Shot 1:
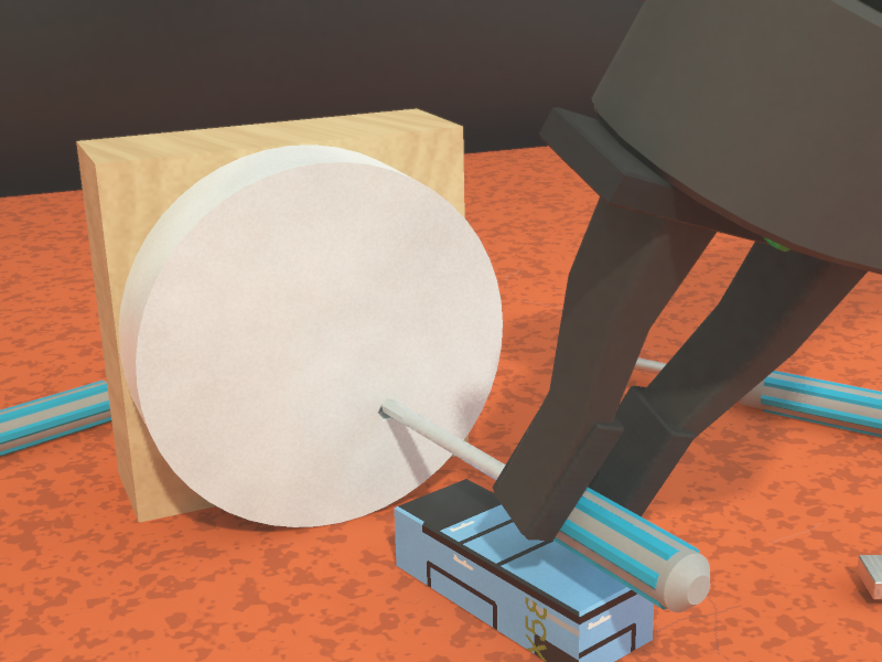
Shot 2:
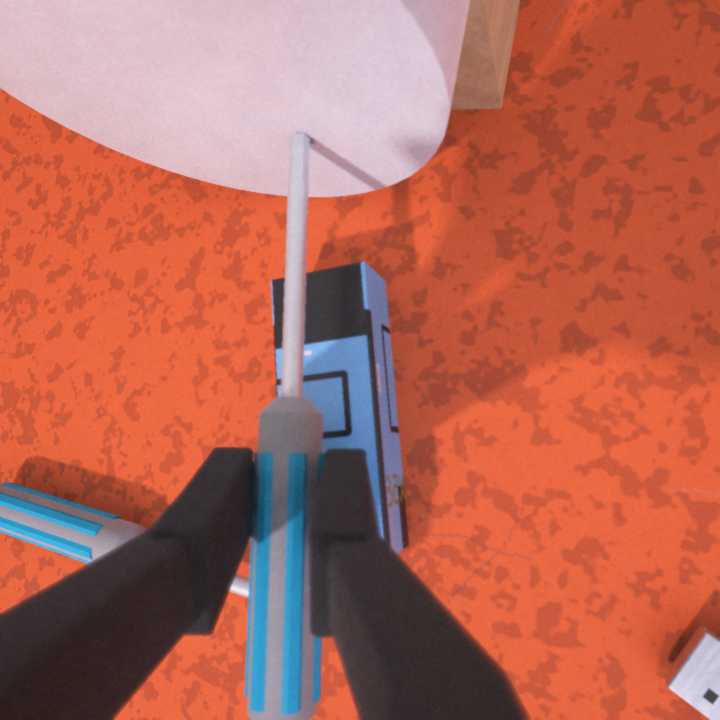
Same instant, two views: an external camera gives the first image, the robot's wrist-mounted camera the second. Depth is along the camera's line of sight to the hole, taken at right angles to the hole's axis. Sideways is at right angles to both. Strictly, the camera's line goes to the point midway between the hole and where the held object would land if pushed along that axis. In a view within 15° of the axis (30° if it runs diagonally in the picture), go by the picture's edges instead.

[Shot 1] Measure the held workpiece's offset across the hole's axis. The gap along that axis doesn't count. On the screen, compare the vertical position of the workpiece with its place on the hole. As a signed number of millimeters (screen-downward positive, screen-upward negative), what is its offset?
-1 mm

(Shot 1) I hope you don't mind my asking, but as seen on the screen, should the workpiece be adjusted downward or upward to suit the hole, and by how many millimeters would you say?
Downward, 1 mm

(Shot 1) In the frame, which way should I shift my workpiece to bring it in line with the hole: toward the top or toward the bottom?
bottom

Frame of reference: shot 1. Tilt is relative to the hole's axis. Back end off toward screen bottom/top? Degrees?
Toward screen top, 9°

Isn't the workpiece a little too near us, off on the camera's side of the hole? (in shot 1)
Yes

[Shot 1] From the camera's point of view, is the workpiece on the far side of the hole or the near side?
The near side

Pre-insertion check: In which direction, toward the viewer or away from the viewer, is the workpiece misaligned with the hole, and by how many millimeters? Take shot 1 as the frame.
Toward the viewer, 1 mm

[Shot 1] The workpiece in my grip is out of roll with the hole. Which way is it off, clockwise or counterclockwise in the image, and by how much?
Clockwise, by 19°.

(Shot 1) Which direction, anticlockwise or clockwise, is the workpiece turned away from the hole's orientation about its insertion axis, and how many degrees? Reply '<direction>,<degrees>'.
clockwise,19

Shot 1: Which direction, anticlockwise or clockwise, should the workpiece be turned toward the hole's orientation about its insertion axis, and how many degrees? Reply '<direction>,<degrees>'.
anticlockwise,19

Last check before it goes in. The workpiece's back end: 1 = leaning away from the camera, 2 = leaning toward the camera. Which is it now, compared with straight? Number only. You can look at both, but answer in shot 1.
1

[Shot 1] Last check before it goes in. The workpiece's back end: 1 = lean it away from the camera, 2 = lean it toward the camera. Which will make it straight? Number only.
2

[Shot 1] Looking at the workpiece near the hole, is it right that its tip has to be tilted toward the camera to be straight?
No
